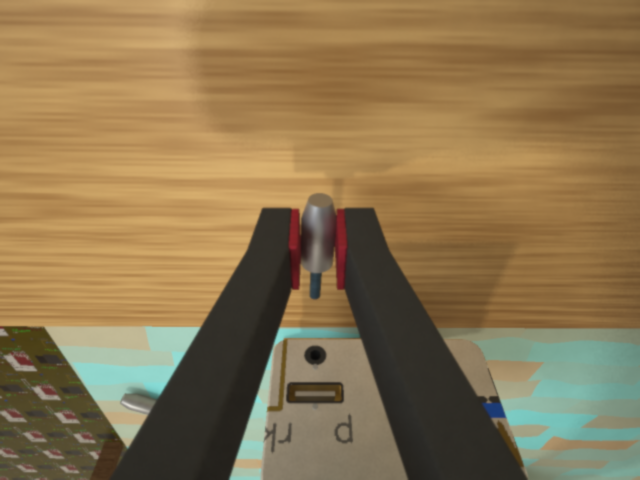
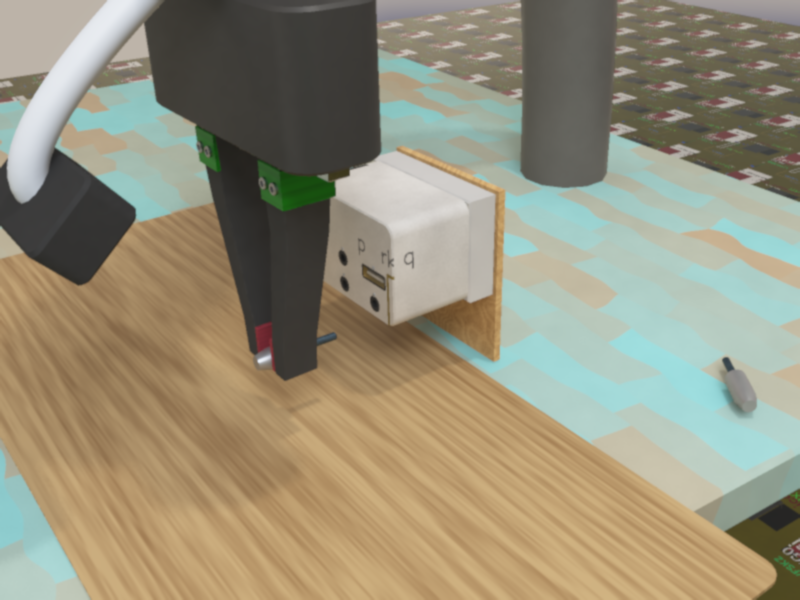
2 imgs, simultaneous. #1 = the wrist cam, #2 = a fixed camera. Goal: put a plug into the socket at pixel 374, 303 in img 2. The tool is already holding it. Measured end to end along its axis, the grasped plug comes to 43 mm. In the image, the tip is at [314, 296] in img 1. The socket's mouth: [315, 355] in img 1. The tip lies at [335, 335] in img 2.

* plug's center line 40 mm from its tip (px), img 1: [319, 207]
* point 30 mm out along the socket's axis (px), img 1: [315, 306]
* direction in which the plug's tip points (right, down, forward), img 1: [-0.05, 0.74, 0.67]
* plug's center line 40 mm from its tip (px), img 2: [261, 361]
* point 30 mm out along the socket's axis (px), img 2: [323, 322]
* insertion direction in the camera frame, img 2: [0.81, -0.30, 0.51]
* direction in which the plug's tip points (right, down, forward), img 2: [0.82, -0.29, 0.49]
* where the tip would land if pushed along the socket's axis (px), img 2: [375, 320]
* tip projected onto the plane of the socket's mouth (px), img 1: [314, 334]

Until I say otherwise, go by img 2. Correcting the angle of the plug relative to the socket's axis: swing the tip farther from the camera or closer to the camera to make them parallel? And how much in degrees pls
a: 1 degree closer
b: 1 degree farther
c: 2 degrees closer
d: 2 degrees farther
d

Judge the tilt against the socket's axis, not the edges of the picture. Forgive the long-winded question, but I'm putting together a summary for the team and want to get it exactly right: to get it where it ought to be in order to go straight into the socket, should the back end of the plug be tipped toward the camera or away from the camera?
Toward

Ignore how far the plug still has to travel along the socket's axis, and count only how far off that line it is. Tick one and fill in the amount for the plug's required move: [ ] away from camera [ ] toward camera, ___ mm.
Toward camera, 4.9 mm

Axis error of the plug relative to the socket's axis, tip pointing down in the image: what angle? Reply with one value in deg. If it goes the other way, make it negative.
1

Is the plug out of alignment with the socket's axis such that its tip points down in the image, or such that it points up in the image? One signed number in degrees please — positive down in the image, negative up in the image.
1

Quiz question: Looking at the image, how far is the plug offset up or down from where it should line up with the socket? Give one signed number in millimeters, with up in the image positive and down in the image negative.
-7.9 mm

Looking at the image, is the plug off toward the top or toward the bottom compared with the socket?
It's off toward the bottom of the image.
